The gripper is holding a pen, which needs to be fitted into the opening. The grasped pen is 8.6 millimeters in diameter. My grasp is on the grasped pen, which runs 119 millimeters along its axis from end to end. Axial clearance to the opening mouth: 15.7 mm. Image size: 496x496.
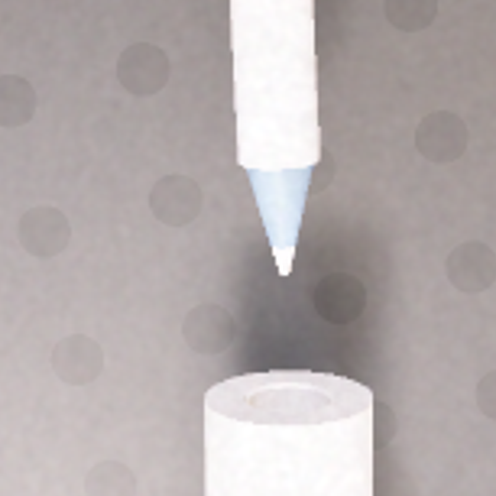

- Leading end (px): (284, 273)
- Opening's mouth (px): (288, 397)
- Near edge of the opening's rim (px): (288, 411)
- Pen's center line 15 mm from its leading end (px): (277, 134)
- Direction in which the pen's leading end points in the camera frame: [0.05, 0.99, 0.13]
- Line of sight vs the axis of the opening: 71.3°
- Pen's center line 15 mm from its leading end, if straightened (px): (283, 134)
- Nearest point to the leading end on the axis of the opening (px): (287, 258)
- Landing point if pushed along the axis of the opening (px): (285, 417)

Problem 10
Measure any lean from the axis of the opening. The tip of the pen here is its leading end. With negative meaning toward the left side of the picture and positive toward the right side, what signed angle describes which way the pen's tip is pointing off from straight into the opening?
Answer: +2.3°

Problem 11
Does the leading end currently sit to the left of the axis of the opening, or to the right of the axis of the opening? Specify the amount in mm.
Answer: 0.3 mm left

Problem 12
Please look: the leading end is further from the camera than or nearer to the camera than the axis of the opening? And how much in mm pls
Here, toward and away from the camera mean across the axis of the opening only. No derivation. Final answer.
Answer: 6.5 mm nearer

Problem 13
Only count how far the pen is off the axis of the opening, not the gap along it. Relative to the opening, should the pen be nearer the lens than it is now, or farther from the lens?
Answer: Farther
